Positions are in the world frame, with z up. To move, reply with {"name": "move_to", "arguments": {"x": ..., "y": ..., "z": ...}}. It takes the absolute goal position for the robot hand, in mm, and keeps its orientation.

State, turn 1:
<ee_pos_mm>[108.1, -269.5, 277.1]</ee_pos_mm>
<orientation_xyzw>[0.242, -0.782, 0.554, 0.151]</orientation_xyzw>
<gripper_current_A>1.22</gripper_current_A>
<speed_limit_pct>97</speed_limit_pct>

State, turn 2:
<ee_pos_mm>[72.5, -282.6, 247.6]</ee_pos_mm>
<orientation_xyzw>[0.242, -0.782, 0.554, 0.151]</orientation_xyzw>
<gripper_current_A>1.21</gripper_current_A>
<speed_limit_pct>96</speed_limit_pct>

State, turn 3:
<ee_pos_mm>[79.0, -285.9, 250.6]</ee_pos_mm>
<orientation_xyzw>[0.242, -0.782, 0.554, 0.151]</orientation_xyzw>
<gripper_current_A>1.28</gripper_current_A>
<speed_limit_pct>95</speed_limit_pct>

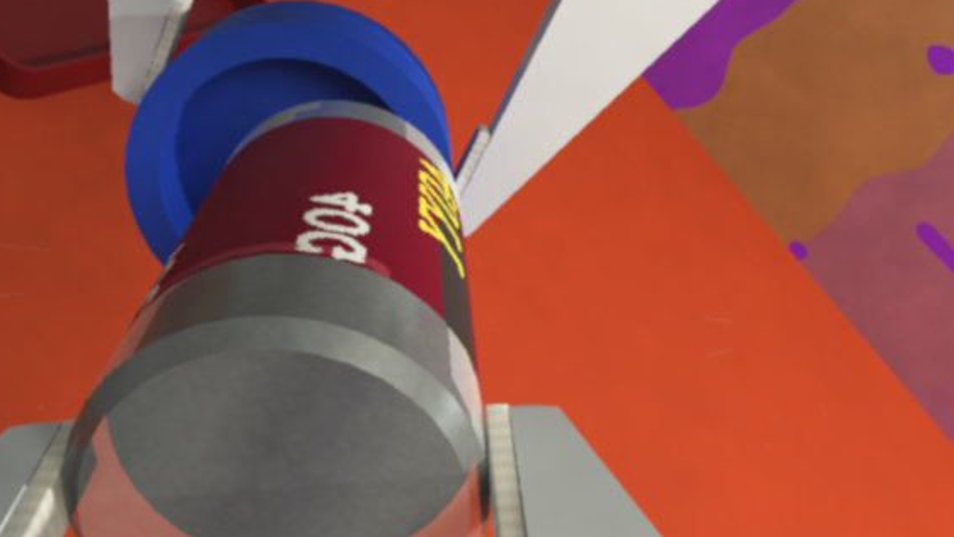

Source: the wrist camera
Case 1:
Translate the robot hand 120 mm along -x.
{"name": "move_to", "arguments": {"x": -41.0, "y": -285.9, "z": 250.6}}

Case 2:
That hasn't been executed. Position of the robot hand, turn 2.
[72.5, -282.6, 247.6]

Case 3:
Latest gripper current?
1.28 A
